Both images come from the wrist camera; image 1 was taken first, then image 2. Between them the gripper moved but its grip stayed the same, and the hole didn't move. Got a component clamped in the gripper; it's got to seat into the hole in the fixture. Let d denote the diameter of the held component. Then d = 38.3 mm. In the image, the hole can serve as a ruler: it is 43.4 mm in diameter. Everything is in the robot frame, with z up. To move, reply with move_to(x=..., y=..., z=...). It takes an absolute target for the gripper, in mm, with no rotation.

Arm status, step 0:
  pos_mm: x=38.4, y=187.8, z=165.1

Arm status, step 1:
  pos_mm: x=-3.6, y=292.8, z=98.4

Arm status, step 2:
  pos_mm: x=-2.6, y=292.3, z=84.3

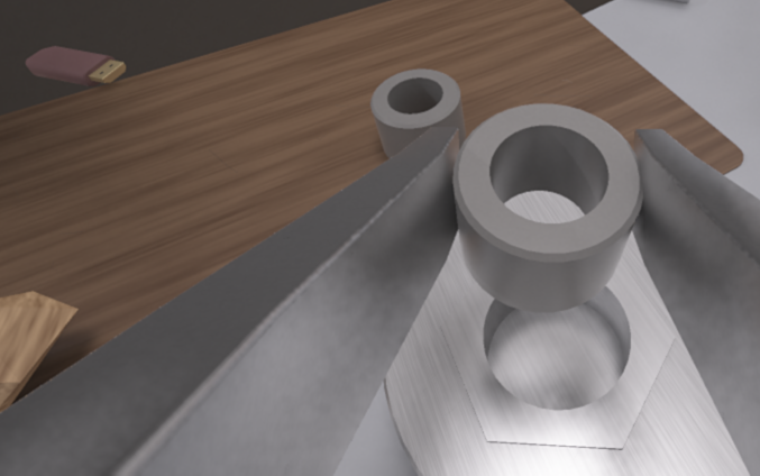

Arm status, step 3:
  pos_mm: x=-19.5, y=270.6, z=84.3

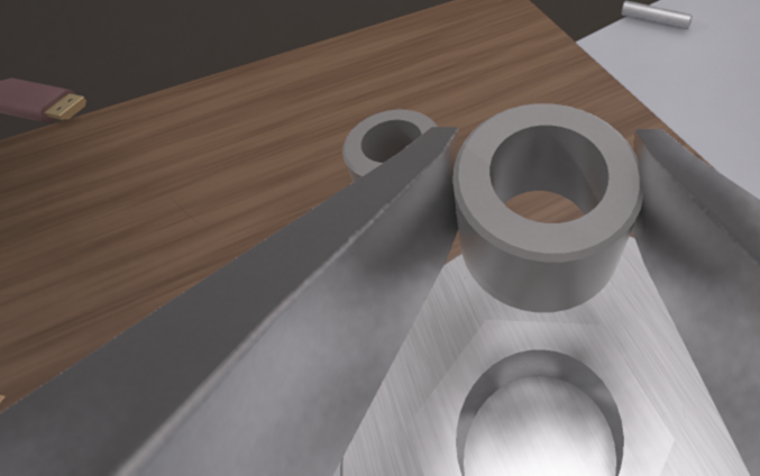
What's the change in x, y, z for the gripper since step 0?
x=-57.9, y=82.8, z=-80.8
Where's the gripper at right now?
x=-19.5, y=270.6, z=84.3
